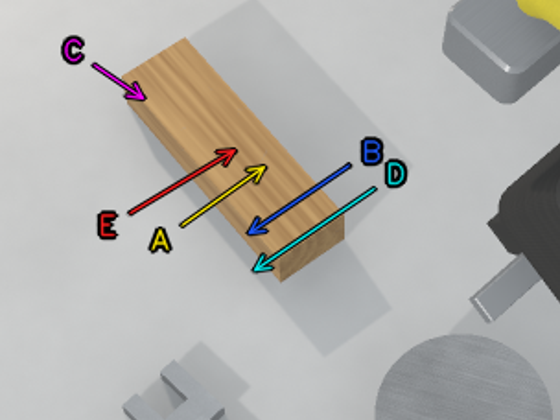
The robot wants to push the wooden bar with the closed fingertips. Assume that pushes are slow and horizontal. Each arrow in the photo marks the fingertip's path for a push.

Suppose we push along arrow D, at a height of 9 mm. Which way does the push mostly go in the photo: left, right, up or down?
left

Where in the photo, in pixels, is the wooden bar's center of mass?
(231, 156)

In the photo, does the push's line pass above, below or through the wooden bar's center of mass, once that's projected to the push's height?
Below it

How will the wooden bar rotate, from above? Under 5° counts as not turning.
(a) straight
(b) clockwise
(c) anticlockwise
b
